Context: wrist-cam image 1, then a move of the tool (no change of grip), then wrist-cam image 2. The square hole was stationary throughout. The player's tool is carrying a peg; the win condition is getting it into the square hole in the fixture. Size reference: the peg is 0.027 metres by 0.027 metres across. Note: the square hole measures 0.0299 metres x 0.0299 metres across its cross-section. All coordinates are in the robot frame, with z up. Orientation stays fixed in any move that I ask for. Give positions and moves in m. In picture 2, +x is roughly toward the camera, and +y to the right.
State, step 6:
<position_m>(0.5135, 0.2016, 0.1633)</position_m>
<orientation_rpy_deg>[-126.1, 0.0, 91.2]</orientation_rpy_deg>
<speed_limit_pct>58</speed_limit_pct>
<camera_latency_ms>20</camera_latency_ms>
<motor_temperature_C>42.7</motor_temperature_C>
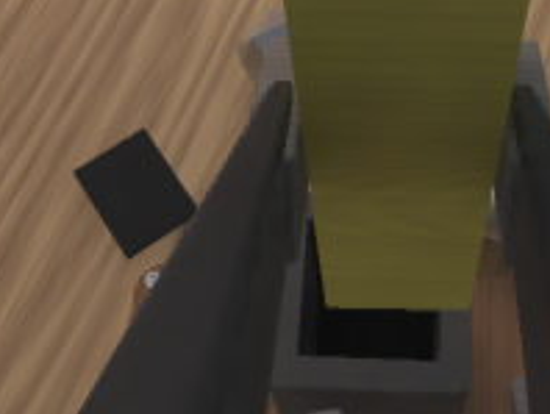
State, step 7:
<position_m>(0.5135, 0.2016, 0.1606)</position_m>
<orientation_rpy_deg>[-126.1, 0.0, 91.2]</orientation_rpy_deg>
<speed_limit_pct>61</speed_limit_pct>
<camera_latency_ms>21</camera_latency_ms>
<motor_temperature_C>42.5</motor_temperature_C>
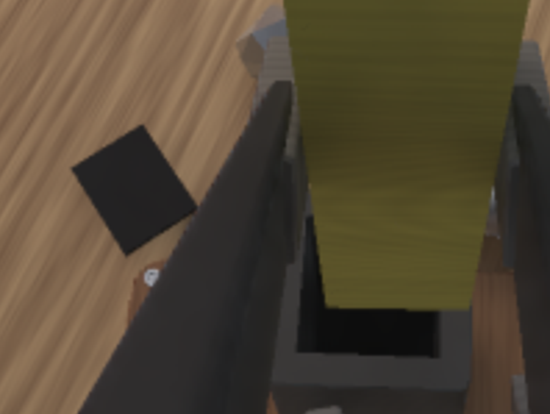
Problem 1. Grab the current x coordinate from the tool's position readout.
0.5135

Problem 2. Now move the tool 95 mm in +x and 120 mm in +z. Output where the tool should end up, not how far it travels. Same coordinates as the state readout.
(0.6085, 0.2016, 0.2806)

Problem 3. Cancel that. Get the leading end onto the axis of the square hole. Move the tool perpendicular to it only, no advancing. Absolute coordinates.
(0.5136, 0.1958, 0.1606)
